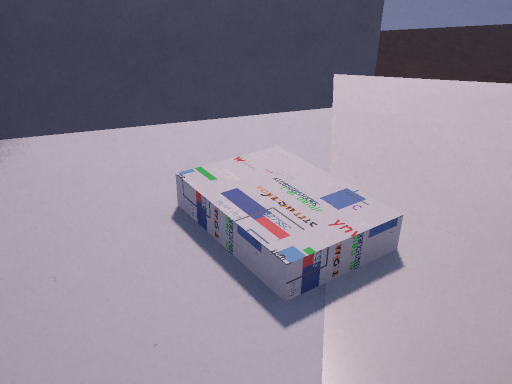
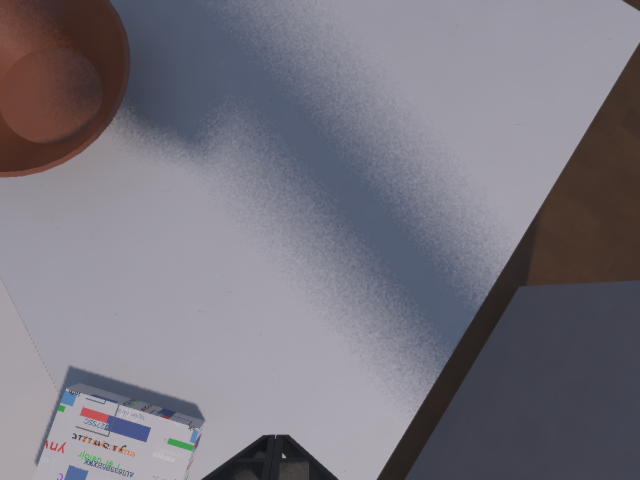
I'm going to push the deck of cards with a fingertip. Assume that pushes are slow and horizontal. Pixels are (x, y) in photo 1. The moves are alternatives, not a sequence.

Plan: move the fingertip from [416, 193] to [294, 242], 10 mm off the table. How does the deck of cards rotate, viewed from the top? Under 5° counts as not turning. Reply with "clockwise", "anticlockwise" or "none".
clockwise

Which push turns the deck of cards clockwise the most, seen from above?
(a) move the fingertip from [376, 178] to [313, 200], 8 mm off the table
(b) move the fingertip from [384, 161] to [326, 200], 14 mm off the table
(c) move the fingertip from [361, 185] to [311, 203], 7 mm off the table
(b)

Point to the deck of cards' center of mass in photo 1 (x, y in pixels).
[280, 209]
